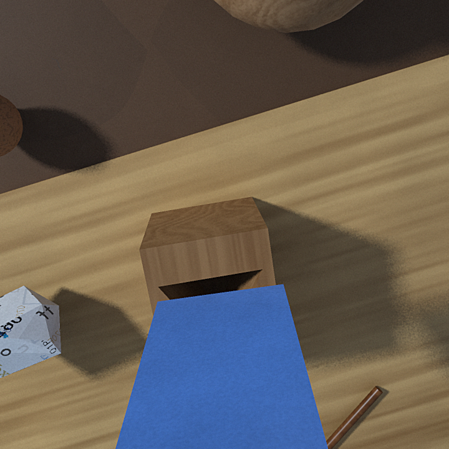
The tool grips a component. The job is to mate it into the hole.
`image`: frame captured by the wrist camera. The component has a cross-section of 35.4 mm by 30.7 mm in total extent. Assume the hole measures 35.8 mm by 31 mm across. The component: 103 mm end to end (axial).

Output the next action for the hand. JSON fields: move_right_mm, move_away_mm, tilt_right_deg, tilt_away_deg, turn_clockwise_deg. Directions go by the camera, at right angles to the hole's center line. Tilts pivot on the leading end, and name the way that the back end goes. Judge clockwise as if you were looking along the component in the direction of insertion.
{"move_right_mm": -2.6, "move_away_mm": 6.8, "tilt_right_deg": 3, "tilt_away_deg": -2, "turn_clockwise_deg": 0}
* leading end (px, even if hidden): (225, 323)
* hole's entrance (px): (215, 306)
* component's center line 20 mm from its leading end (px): (225, 361)
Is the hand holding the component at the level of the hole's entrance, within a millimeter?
no
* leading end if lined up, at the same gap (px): (219, 346)
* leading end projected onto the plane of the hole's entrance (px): (220, 286)
